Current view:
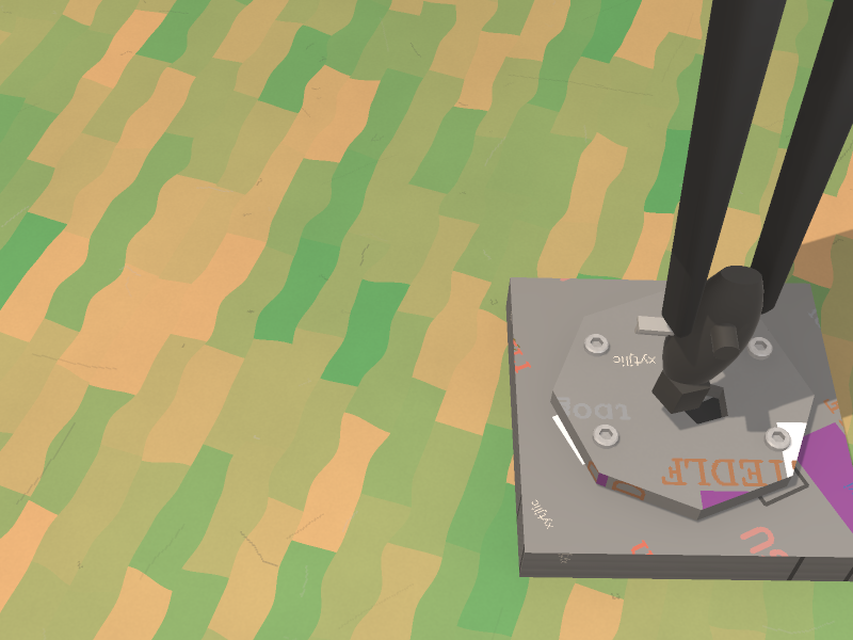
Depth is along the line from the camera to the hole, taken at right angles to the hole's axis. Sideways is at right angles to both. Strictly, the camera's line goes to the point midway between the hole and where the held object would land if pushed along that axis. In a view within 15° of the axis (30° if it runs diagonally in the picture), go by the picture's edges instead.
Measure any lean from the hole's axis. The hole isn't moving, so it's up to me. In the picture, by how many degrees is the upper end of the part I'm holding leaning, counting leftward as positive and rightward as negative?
-5°
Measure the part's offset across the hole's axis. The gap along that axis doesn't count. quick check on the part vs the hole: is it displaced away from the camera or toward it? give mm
toward the camera, 8 mm
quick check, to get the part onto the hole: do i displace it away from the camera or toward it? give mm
away from the camera, 8 mm
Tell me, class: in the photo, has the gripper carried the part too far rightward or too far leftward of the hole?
It has carried it too far leftward.
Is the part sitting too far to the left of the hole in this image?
Yes
